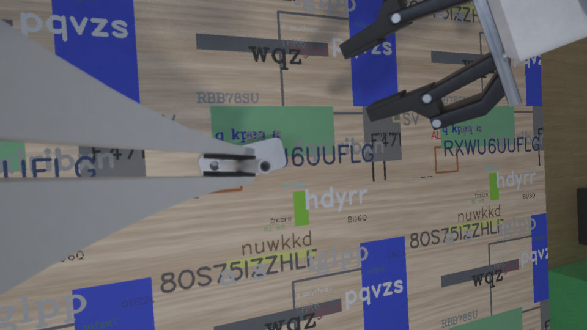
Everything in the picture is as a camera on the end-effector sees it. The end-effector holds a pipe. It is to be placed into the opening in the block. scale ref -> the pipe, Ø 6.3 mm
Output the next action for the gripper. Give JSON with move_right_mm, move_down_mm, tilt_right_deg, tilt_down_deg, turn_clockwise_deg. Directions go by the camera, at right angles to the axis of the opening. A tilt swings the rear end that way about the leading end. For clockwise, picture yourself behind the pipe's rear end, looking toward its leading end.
{"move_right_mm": -3.0, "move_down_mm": 0.2, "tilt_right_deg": 0, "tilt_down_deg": 0, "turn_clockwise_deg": 0}
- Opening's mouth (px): (214, 165)
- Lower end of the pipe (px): (222, 165)
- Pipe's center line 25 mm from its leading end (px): (228, 165)
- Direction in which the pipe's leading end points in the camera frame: [-0.36, 0.00, 0.93]
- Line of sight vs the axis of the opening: 8.1°
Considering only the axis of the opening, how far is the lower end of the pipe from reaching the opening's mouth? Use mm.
Can't tell exactly from nearly end-on: probably 7 to 35 mm. A look from the side would settle it.
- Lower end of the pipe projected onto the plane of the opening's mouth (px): (218, 165)
